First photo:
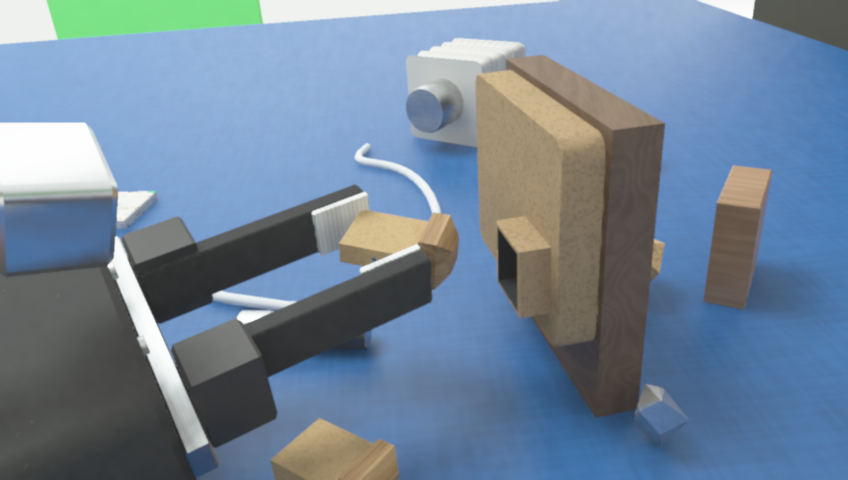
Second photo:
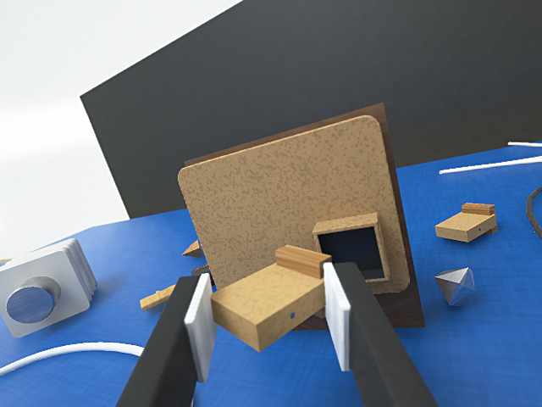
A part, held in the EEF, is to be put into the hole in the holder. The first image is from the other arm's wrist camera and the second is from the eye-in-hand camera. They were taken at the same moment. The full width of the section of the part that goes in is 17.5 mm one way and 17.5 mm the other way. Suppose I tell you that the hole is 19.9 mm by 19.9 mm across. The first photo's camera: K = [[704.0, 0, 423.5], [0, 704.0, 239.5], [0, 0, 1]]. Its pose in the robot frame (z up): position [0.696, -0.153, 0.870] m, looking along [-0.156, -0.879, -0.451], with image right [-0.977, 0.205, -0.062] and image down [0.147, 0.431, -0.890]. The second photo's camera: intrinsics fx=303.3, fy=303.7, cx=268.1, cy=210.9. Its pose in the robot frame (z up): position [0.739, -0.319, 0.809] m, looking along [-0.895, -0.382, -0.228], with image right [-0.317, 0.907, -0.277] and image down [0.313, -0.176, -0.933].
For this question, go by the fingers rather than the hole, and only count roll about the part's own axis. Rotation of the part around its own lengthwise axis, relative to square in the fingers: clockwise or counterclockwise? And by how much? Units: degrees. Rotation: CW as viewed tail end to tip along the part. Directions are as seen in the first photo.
Counterclockwise, 1°
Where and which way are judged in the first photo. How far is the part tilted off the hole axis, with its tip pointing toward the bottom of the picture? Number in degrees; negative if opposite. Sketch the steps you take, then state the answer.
Tip at (455, 254)
30 mm back along its center line: (365, 237)
If it were straight, that would be at (361, 269)
The difference has a component of 31.8 px toward the top of the picture
At about 3.14 px/mm, that's 31.8 / 3.14 = 10.1 mm
Its tail end leans asin(10.1 / 30) = 20° that way, so its tip points toward the bottom of the picture
Answer: +20
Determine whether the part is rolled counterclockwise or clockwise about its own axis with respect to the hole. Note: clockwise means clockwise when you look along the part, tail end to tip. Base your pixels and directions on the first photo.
Clockwise
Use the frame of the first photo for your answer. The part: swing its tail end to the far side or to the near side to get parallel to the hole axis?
Near side
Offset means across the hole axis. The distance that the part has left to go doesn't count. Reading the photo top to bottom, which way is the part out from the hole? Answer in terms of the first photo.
Toward the top
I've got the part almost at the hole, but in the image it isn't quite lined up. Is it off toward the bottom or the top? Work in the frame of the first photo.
top
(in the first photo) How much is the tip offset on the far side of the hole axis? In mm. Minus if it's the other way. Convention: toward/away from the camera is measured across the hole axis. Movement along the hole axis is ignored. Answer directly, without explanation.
+6.1
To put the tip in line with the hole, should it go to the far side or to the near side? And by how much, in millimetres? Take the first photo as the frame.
Near side, 6.1 mm
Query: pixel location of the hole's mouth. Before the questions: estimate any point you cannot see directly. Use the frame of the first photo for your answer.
(507, 268)
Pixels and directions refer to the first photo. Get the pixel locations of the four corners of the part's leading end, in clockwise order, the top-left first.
(459, 236), (457, 257), (451, 273), (452, 251)
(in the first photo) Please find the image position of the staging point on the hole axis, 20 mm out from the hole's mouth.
(444, 278)
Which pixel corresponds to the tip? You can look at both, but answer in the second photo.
(318, 271)
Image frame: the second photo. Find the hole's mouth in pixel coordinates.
(350, 256)
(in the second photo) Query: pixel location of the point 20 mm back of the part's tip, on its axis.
(274, 296)
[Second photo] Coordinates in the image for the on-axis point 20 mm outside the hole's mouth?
(345, 285)
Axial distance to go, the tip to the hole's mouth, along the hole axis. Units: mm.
14.5 mm
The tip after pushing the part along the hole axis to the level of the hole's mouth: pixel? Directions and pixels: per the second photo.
(324, 251)
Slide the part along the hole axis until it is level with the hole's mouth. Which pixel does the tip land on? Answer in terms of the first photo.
(498, 247)
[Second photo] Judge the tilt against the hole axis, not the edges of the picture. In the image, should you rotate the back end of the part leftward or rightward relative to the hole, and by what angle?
Rightward, 28°
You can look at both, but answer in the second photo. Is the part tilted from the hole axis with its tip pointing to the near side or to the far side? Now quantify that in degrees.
Near side, 5°
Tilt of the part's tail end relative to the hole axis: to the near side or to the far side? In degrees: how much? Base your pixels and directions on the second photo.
Far side, 5°
